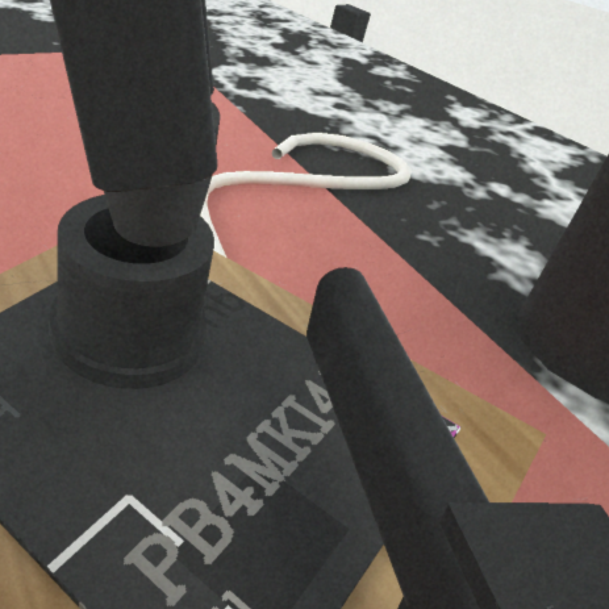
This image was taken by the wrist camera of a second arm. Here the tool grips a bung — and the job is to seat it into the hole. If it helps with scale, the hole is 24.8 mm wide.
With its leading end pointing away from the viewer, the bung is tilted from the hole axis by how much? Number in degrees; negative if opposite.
+5
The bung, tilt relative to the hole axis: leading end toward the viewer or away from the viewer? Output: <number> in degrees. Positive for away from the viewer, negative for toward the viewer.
+5
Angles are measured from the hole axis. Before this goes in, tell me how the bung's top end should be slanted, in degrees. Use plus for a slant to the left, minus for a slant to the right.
-5°
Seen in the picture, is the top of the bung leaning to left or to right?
left
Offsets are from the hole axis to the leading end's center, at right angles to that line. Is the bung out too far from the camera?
No
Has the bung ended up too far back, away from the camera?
No
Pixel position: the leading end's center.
(155, 219)
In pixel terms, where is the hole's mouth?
(136, 232)
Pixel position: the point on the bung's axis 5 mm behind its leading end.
(155, 201)
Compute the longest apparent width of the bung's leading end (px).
84 px
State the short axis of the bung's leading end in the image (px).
51 px
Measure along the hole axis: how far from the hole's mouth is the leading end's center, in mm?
7 mm
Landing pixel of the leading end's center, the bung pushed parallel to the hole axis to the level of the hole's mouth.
(152, 246)
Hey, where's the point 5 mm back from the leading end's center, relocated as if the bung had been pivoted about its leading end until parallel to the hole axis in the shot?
(157, 200)
